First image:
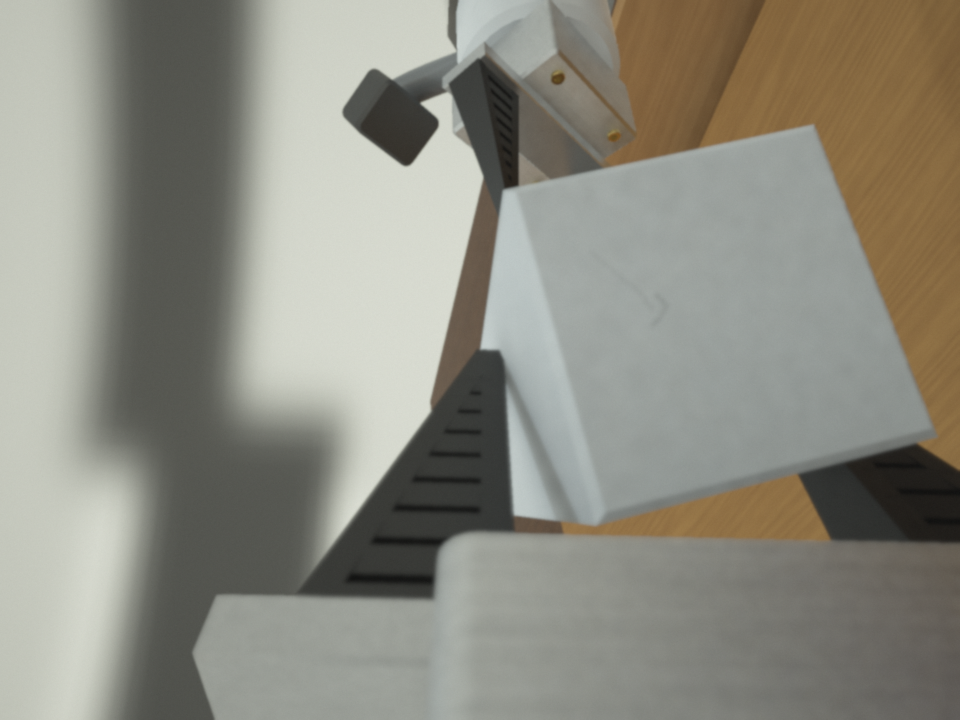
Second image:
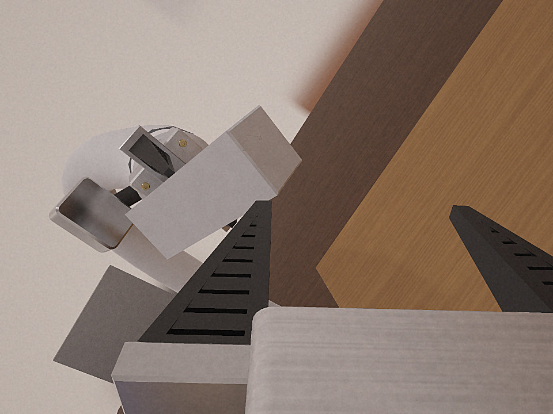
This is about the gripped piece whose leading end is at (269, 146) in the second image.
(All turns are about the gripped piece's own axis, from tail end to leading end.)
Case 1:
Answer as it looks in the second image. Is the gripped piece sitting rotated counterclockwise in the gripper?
No

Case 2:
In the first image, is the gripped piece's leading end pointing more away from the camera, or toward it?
Away
